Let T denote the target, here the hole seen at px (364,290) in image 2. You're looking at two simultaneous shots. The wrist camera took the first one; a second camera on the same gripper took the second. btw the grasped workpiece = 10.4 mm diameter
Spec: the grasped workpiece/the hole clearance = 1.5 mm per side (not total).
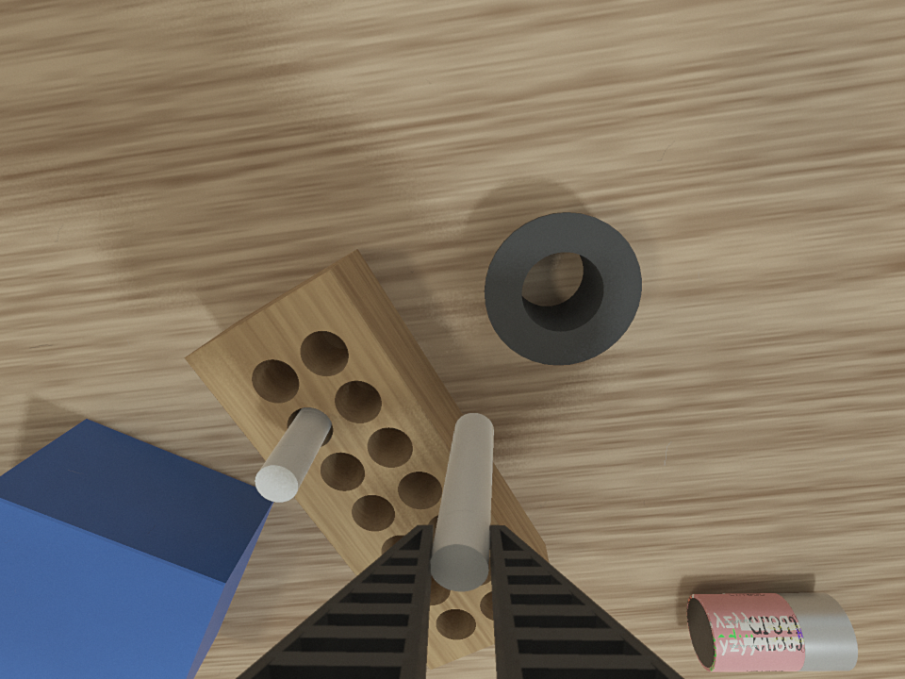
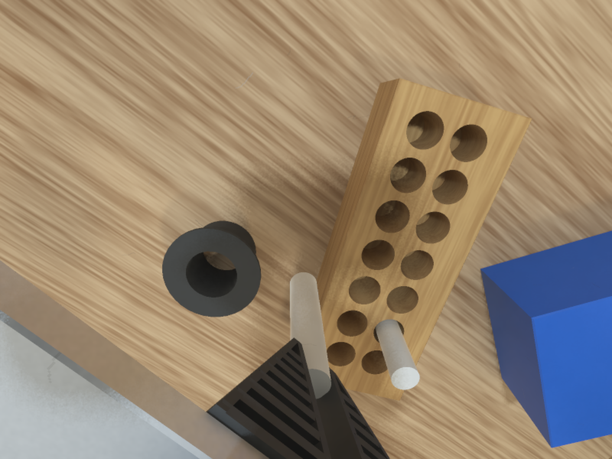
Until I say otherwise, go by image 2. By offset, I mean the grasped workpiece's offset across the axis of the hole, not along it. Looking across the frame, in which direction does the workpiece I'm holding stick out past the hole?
To the left.
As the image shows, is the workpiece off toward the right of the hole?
No
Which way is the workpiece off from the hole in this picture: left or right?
left
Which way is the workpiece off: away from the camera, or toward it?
toward
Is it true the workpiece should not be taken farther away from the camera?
No
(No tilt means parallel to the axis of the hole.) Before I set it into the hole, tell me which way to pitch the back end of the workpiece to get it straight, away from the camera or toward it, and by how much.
Toward the camera by 3°
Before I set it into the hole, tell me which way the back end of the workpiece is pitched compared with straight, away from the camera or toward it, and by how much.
Away from the camera by 3°
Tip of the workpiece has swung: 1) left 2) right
1
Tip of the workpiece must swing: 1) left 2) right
2
